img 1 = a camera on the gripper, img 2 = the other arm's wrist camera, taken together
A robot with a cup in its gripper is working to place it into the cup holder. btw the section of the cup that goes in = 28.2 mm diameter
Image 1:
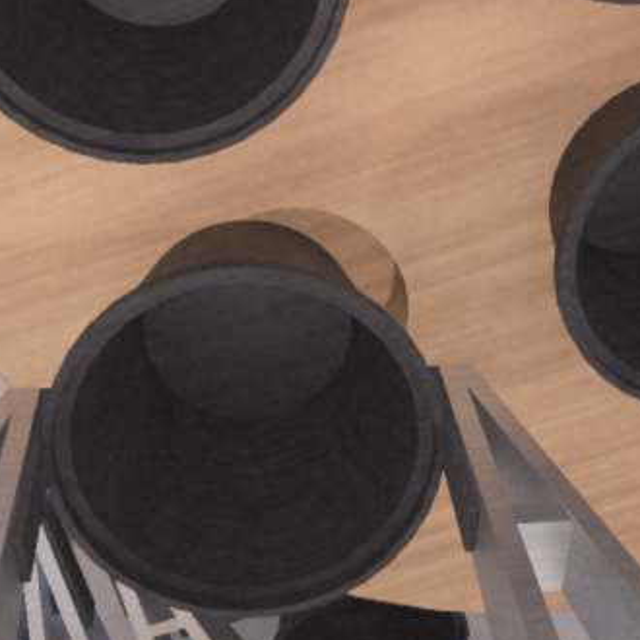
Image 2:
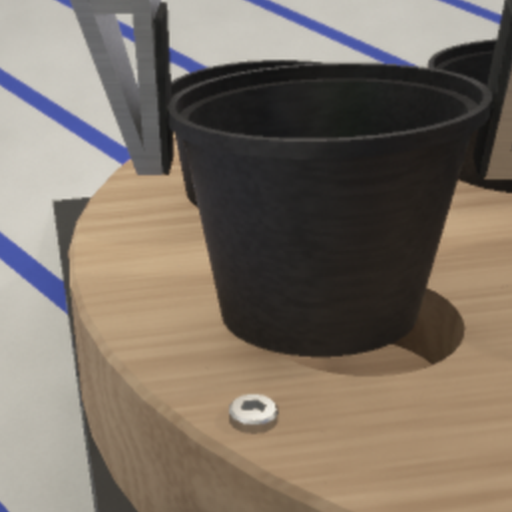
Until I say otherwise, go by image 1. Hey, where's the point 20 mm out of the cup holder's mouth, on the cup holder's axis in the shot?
(303, 402)
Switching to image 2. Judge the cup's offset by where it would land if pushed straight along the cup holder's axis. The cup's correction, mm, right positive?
6 mm
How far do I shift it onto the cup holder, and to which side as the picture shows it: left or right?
6 mm to the right
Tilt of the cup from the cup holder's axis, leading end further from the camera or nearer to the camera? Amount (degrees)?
Nearer, 4 degrees
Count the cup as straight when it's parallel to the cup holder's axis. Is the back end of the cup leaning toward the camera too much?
No
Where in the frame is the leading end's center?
(317, 311)
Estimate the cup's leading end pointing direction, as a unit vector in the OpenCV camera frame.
[0.07, 0.85, 0.53]
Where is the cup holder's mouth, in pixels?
(356, 319)
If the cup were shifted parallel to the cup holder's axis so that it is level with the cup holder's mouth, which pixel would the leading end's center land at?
(317, 318)
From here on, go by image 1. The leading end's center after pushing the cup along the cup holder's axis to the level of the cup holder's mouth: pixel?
(247, 319)
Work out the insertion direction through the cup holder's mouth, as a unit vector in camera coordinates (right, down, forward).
[-0.08, -0.41, 0.91]
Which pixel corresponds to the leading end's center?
(247, 324)
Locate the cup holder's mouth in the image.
(291, 316)
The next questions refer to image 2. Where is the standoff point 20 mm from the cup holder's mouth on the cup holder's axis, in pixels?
(370, 189)
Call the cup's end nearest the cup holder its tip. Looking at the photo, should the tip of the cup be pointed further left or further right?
It should be pointed further left.
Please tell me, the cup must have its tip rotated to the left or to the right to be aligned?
To the left.
